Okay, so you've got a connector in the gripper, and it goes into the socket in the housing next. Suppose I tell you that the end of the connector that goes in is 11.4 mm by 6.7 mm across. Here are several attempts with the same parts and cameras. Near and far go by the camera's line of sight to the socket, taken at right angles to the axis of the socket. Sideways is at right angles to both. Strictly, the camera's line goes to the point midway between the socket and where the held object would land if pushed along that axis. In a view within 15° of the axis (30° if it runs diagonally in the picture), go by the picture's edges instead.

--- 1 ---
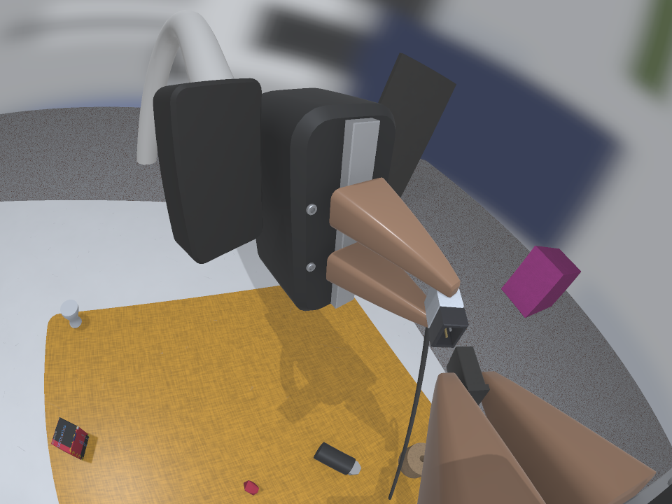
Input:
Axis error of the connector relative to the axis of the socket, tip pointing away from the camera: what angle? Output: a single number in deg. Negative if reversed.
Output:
+8

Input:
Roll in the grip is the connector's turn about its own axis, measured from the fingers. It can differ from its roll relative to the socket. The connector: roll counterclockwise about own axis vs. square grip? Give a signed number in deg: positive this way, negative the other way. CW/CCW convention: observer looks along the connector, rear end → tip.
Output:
0

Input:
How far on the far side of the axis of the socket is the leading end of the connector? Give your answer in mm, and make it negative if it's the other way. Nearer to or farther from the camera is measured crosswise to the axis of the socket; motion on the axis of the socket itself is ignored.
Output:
-1

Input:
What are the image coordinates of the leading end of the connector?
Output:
(459, 356)

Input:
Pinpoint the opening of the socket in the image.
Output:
(449, 337)

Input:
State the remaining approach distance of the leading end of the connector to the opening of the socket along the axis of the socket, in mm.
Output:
9 mm

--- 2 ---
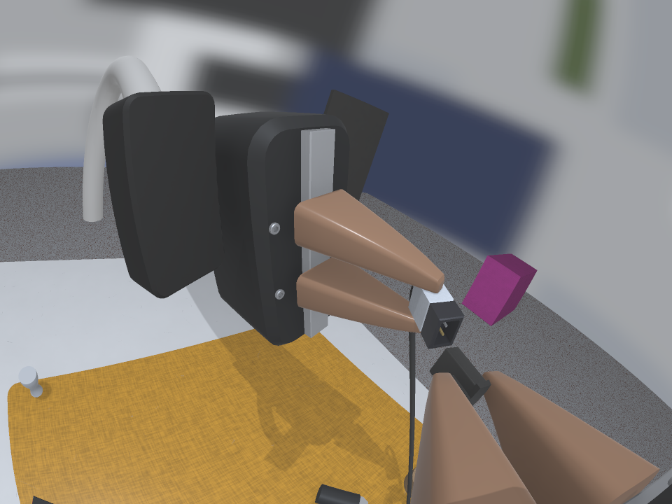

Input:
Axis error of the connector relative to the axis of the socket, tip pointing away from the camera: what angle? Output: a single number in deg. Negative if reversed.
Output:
-6

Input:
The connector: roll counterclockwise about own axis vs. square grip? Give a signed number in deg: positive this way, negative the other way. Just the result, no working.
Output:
-19

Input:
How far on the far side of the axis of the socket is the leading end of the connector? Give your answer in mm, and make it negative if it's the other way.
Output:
+3

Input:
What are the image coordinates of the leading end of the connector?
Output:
(443, 358)

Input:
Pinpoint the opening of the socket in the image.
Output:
(446, 333)

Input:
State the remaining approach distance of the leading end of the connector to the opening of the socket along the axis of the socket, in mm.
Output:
6 mm

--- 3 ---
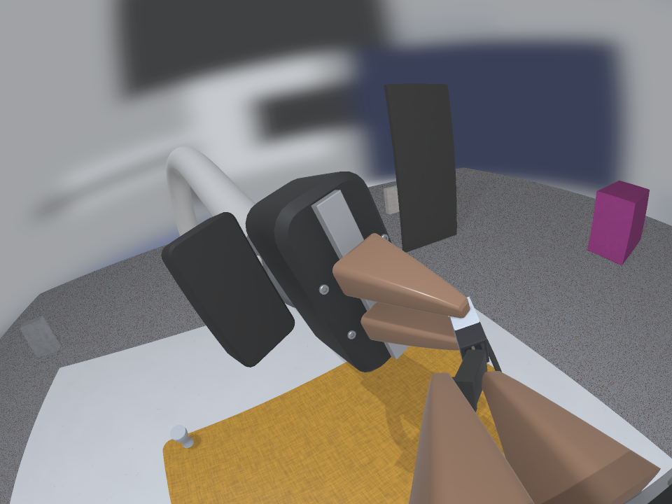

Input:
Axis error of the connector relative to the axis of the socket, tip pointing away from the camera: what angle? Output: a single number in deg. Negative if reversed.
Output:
+25

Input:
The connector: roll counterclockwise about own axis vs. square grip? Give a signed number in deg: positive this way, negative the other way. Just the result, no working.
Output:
+26

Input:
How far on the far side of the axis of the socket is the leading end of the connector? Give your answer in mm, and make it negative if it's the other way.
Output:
0

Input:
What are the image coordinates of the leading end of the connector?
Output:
(477, 362)

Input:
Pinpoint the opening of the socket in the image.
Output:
(475, 355)

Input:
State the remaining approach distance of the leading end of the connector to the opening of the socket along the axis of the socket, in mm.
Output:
3 mm

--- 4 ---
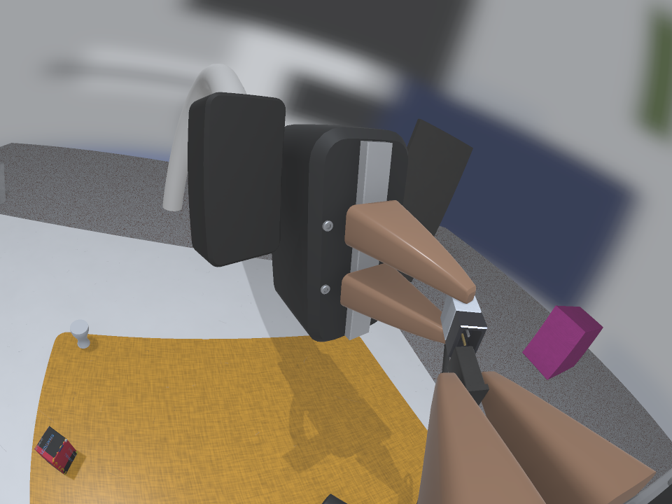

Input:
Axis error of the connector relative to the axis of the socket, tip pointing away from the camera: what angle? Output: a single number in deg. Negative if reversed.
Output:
-6

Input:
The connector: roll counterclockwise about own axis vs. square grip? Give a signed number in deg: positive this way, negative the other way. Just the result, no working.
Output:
+3

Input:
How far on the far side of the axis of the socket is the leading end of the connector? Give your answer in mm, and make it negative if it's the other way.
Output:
+4

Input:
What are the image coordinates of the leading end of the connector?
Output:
(459, 356)

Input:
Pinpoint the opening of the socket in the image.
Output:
(467, 343)

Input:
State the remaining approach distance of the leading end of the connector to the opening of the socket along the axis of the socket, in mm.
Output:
1 mm

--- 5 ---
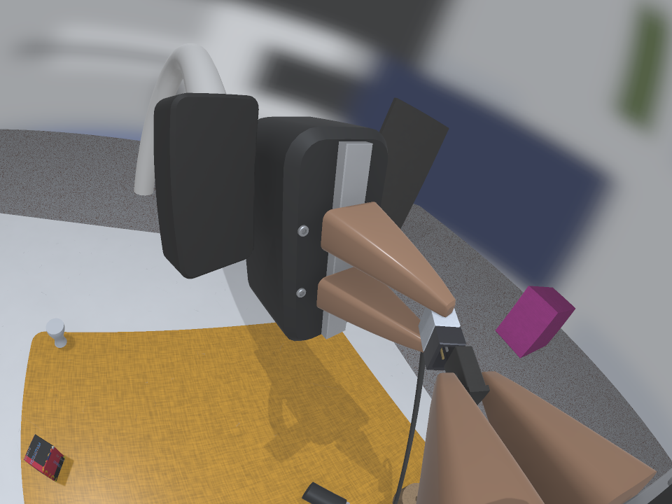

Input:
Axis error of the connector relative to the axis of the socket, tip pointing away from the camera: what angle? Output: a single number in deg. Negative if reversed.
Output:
-3

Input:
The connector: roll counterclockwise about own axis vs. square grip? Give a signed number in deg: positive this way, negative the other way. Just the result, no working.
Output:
-3

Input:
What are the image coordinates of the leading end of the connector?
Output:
(457, 356)

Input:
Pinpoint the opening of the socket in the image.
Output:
(446, 358)

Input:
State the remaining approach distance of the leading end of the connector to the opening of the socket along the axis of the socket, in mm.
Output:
0 mm
